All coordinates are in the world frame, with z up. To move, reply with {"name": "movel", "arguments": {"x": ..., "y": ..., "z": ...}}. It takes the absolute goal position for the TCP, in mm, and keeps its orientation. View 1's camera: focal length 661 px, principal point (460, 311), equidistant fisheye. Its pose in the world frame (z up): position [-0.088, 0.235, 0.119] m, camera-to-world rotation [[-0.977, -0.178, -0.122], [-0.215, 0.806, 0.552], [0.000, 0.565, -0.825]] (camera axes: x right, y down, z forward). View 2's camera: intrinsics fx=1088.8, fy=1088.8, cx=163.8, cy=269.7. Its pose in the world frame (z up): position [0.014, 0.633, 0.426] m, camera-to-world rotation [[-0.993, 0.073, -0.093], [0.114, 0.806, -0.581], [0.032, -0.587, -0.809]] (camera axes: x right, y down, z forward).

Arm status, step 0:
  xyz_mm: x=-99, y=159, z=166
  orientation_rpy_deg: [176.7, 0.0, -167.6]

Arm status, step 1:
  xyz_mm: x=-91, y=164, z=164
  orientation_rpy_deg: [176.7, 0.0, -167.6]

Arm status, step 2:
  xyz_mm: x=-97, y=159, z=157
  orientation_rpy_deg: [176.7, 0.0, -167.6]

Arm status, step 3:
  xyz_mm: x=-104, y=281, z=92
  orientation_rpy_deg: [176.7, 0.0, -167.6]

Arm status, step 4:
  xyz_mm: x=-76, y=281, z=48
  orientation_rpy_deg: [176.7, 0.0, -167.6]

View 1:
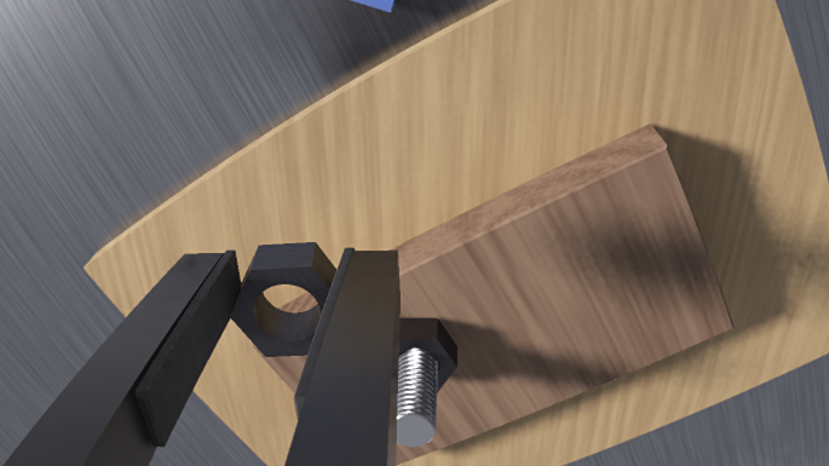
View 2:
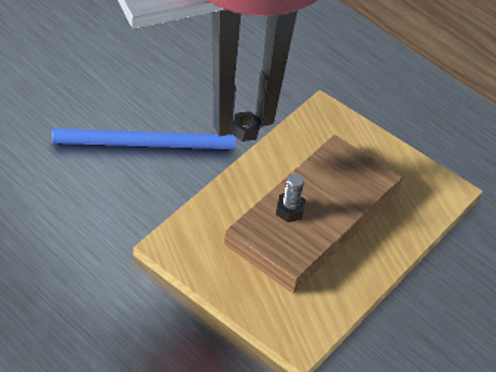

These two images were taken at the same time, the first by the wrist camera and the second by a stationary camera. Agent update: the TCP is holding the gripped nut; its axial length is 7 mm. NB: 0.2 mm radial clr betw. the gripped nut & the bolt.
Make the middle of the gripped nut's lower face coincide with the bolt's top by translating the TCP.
{"name": "movel", "arguments": {"x": -96, "y": 308, "z": 43}}

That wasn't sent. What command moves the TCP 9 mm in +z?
{"name": "movel", "arguments": {"x": -76, "y": 281, "z": 57}}
